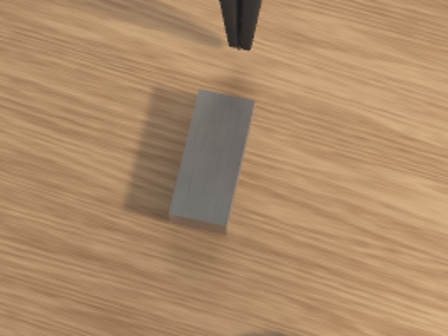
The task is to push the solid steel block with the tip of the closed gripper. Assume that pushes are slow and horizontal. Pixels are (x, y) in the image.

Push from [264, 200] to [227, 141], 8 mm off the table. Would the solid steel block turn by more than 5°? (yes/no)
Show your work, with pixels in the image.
In the image, it goes mostly up.
The center of mass is at [212, 162].
The push's line passes right of the center of mass.
Pushing up, right of the center of mass, turns it counterclockwise.
Answer: yes
